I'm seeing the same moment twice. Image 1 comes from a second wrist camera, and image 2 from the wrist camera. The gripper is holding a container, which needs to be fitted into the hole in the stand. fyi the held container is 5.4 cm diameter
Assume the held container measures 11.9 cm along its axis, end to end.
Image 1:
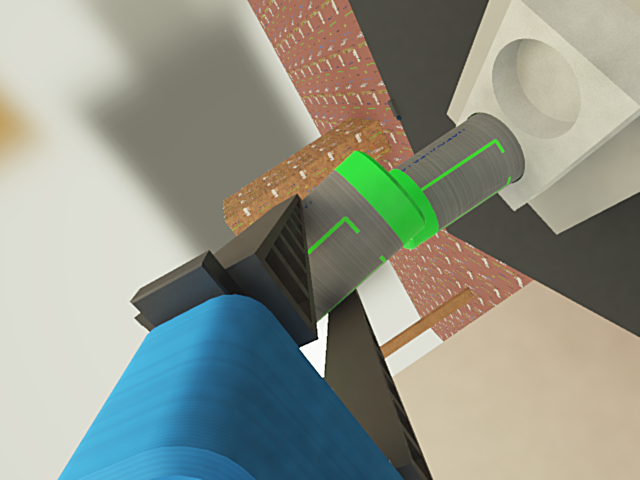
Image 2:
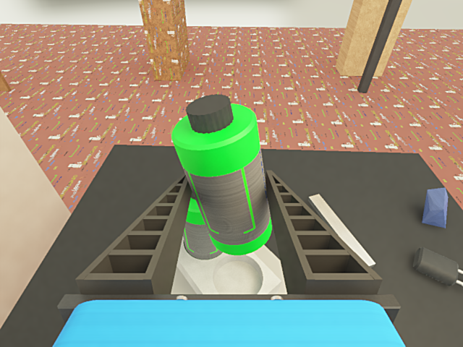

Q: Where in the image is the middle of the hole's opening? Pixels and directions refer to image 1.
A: (531, 92)

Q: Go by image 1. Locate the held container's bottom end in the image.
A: (391, 187)

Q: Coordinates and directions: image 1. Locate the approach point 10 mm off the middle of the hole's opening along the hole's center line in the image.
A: (516, 102)

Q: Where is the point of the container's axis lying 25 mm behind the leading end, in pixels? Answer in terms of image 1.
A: (355, 219)

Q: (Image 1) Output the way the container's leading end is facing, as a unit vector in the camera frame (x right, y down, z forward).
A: [0.73, -0.67, -0.11]

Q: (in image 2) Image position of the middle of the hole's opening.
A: (237, 276)

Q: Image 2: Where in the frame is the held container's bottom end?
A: (240, 229)

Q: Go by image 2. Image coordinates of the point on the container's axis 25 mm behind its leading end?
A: (235, 210)

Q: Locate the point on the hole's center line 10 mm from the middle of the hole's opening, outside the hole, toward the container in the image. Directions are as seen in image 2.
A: (238, 271)

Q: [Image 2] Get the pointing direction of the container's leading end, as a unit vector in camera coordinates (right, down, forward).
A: [0.19, 0.75, 0.63]

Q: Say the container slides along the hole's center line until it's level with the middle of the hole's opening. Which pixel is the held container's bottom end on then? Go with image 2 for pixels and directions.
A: (238, 278)

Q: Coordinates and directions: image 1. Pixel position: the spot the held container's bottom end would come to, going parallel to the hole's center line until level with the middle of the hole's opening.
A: (535, 91)

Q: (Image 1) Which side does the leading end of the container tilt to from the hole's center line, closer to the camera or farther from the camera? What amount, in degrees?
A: 7 degrees closer

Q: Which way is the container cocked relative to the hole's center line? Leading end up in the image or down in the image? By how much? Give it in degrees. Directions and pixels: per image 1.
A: 9 degrees up

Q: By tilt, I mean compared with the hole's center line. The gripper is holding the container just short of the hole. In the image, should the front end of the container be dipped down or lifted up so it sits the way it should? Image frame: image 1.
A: down

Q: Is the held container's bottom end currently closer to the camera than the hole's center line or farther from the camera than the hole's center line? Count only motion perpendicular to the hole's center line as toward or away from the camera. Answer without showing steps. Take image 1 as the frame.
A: Closer

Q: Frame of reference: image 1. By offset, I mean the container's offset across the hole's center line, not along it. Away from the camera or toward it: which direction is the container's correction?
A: Away from the camera.

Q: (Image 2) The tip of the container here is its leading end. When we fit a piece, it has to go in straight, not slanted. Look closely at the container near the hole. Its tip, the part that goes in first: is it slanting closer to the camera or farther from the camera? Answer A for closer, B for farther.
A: A

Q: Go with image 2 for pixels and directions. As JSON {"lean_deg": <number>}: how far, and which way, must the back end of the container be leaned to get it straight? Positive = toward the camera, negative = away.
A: {"lean_deg": 3}

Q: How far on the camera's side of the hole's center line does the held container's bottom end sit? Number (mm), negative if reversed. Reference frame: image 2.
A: 2.5

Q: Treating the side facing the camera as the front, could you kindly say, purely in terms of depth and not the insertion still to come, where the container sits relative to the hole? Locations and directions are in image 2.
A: In front of it
